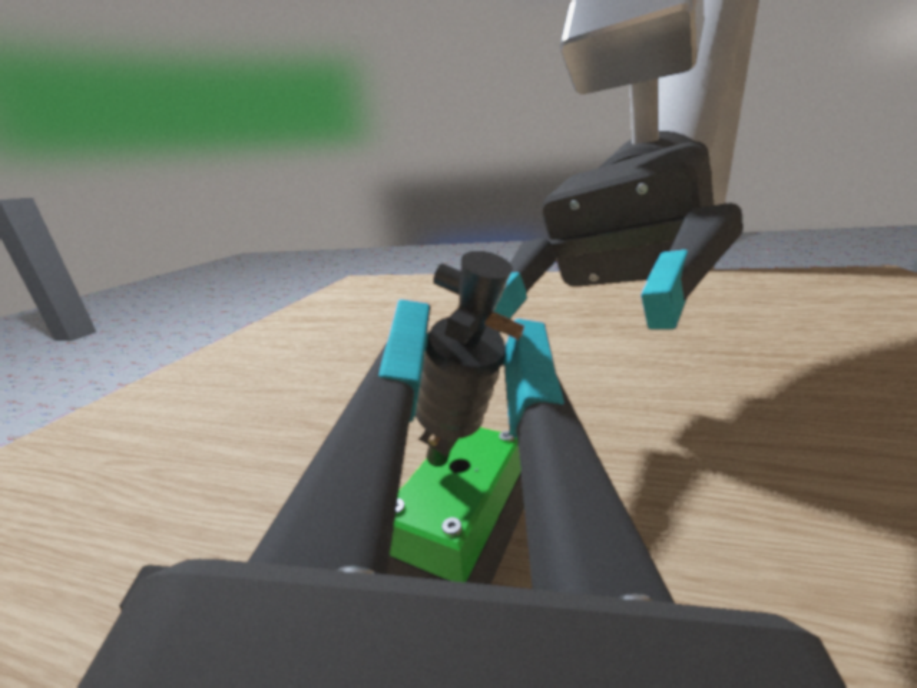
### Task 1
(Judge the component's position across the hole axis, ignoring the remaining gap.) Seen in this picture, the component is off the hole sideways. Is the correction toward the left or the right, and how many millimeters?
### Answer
Toward the right, 9 mm

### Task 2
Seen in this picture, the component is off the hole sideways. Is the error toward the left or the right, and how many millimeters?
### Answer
Toward the left, 9 mm

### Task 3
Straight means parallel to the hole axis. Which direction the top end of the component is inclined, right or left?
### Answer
It is inclined to the right.

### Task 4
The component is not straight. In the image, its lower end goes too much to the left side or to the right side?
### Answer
left

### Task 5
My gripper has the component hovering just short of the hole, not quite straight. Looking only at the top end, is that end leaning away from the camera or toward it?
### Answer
Toward the camera.

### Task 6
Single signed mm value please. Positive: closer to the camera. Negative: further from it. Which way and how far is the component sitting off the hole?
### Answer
2
